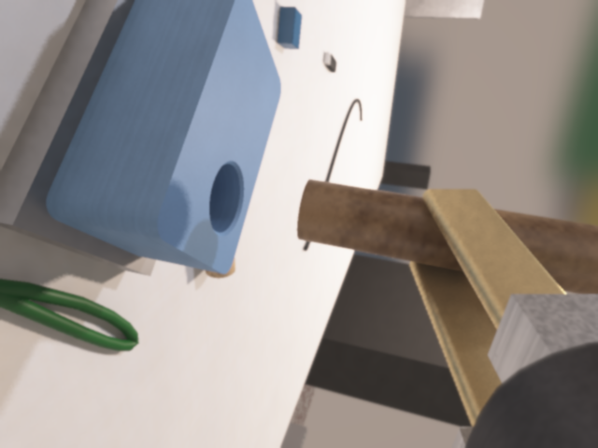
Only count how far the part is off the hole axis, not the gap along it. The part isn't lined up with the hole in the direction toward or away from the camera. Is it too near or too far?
Too near

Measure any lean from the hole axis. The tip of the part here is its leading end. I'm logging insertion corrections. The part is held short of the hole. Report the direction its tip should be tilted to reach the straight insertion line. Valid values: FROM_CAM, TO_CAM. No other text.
FROM_CAM

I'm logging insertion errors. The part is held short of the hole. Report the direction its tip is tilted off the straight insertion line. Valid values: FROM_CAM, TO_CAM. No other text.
TO_CAM
